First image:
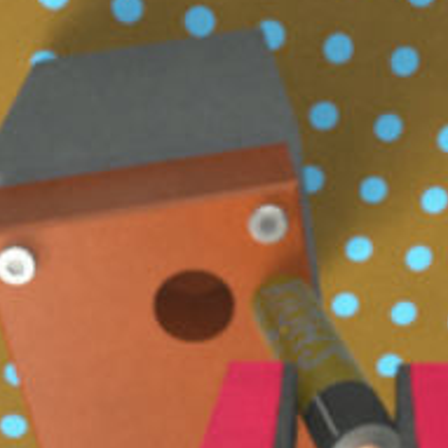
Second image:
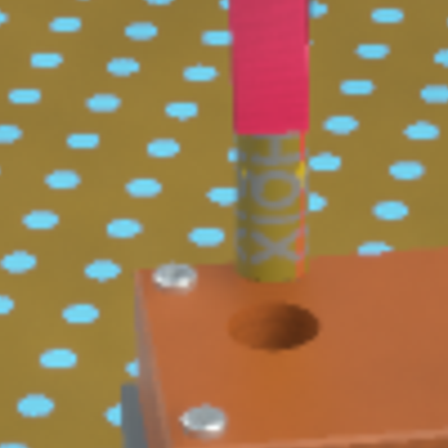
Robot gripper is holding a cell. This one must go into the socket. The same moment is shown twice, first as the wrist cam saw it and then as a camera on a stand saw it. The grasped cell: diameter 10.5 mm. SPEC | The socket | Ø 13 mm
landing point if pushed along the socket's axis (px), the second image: [271, 276]
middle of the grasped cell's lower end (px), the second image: [271, 271]

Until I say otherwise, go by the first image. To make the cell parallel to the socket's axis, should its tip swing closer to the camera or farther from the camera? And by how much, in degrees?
1° farther
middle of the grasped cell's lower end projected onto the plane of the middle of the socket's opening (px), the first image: [280, 300]

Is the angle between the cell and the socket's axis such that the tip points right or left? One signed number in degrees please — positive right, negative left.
-9

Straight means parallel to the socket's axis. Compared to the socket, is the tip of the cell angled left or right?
Left.
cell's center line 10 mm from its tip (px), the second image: [271, 203]
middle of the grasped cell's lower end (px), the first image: [281, 302]
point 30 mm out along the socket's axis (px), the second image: [270, 132]
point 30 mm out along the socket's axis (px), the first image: [197, 405]
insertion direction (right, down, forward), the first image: [-0.13, -0.47, 0.87]
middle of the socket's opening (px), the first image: [194, 306]
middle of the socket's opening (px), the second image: [273, 326]

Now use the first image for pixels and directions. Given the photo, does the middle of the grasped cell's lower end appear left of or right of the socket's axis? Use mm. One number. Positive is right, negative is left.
13.8

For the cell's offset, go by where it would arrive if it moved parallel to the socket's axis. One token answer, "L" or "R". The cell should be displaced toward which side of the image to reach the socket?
L
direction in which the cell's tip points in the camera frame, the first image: [-0.29, -0.46, 0.84]
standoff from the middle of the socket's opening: 0.9 mm

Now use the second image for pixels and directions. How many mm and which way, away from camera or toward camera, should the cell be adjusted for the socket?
13.8 mm toward the camera.

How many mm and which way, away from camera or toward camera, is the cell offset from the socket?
13.8 mm away from the camera.

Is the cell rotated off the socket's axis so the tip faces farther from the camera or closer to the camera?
closer

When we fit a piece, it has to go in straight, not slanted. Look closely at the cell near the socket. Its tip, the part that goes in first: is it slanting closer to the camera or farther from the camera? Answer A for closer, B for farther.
A
